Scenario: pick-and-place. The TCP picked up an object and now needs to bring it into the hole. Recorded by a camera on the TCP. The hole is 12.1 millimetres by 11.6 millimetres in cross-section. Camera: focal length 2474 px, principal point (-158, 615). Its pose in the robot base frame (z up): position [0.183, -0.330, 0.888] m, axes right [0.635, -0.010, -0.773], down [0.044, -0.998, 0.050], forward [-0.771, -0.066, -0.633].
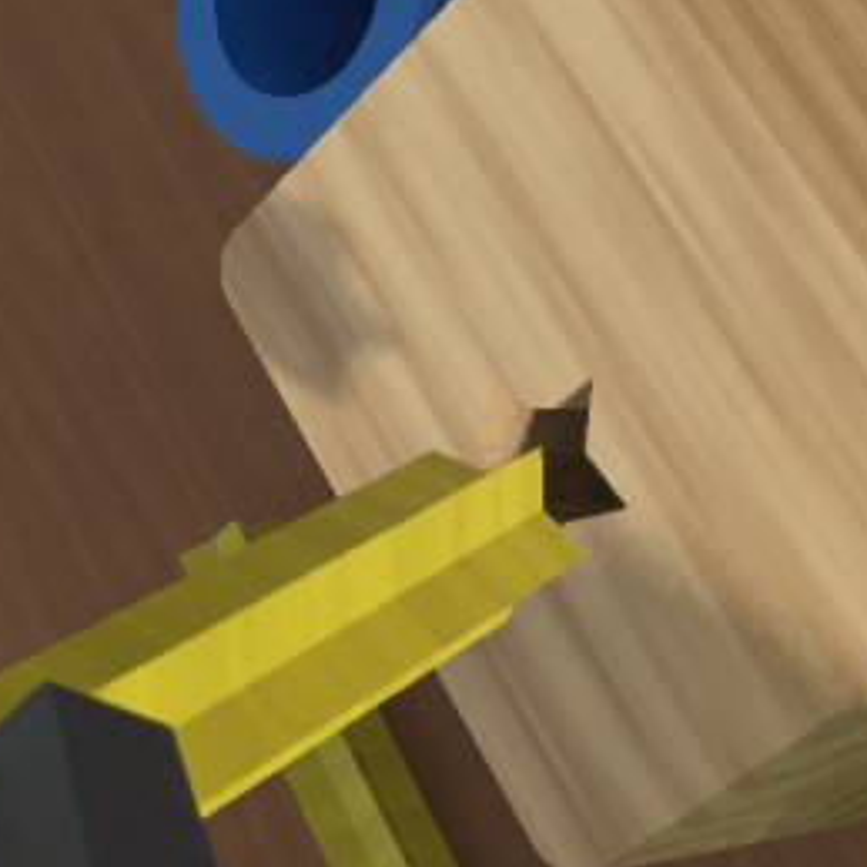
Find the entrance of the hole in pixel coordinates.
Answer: (533, 471)

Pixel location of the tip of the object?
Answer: (495, 525)

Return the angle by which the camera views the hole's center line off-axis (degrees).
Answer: 35°

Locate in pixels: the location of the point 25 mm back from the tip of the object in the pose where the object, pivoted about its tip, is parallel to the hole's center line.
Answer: (160, 540)

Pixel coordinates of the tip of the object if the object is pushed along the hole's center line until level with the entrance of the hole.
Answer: (616, 520)

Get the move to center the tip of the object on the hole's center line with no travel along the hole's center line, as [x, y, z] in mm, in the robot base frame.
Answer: [-5.3, 2.7, 0.0]

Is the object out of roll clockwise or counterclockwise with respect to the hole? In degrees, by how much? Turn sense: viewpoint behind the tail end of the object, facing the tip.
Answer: 0°

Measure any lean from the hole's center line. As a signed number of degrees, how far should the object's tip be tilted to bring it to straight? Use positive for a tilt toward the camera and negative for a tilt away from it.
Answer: +9°

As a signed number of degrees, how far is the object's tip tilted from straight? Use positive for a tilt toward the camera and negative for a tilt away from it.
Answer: -9°

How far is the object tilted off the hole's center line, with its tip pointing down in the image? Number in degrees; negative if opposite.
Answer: -14

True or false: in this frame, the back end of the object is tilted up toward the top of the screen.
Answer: False

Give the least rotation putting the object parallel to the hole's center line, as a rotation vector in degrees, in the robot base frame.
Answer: [-14, -9, 0]

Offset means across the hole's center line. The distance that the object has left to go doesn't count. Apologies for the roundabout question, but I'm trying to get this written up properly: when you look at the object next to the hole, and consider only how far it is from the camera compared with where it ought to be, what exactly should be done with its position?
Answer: Move it farther from the camera

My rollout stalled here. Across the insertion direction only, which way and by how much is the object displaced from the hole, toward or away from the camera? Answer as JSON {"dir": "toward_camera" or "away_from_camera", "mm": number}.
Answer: {"dir": "toward_camera", "mm": 5.2}

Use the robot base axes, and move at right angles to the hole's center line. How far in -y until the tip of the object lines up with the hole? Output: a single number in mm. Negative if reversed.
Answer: -2.7

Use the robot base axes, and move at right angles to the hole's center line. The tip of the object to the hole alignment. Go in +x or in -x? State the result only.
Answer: -x

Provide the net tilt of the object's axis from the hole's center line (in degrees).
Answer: 17°
